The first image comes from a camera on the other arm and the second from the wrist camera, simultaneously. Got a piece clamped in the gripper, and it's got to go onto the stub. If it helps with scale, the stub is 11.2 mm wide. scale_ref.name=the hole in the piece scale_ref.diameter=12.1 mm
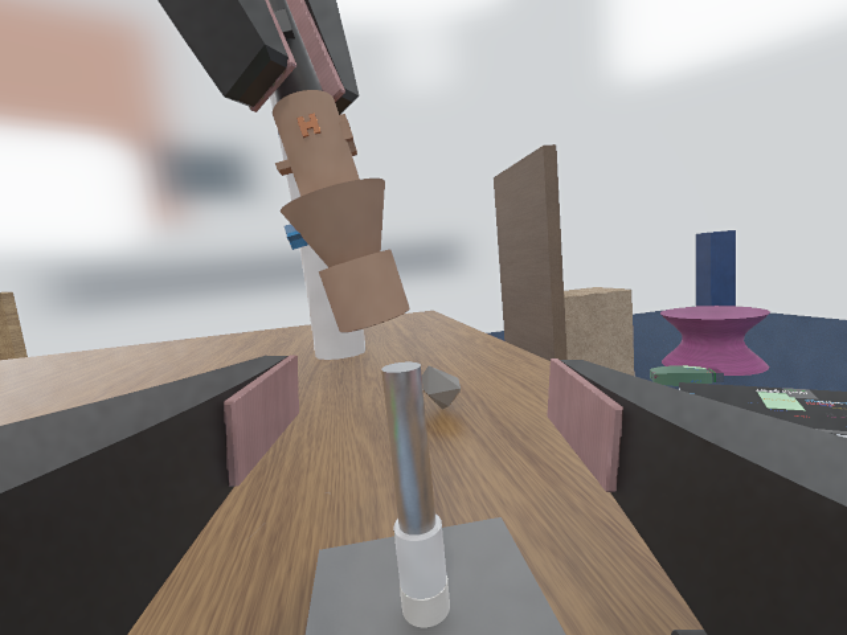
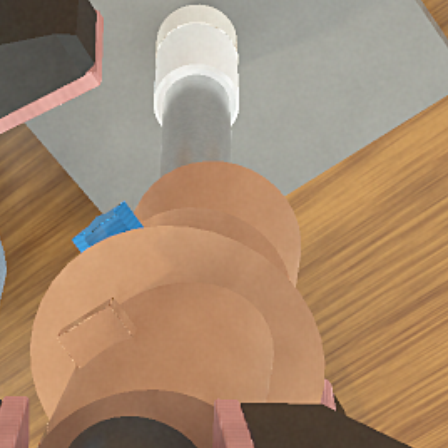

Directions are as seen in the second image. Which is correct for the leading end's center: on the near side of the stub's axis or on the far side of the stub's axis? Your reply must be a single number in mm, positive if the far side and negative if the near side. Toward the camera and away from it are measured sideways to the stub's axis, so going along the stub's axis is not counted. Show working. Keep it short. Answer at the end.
The second image: leading end at (214, 242), stub at (195, 250)
The first image: leading end at (375, 320), stub at (401, 367)
Let g be the gap along the axis, d the offset away from the second image's camera, and s the offset to the right in the second image
s ≈ 2.5 mm
In the second image it looks -0.9 mm out along the axis: 0.5 g + 0.86 d - 0.01 s = -0.9
In the first image it looks 14.5 mm out along the axis: 0.97 g - 0.13 d + 0.2 s = 14.5
Solving: g = 13.3 mm, d = -8.7 mm
=> -8.7
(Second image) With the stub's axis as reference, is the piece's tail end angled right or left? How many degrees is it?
left, 7°
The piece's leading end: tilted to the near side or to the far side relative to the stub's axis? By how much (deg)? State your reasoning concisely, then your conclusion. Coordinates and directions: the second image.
If it were straight, the piece would be seen about 30° from end-on
It's seen about 21° from end-on
Its tail end leans 30 - 21 = 9° to the near side, so its leading end points to the far side
=> far side, 9°
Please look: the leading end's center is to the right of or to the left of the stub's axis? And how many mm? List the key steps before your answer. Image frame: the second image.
Leading end at (214, 242), stub at (195, 250)
Gap along the axis ≈ 13.3 mm
Pushed straight on, it lands at (213, 193)
Its miss has a component of 18.4 px right
Scale that way ≈ 7.32 px/mm
Offset = 18.4 / 7.32 = 2.5 mm
=> right, 2.5 mm
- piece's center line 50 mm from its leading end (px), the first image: (318, 151)
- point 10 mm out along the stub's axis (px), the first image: (397, 332)
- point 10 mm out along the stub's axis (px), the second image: (195, 288)
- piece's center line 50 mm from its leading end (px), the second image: (156, 424)
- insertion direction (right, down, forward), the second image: [0.05, -0.51, 0.86]
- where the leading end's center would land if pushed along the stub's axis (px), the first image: (380, 363)
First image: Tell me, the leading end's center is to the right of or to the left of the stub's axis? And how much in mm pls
left, 6.0 mm
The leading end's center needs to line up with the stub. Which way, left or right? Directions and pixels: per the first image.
right
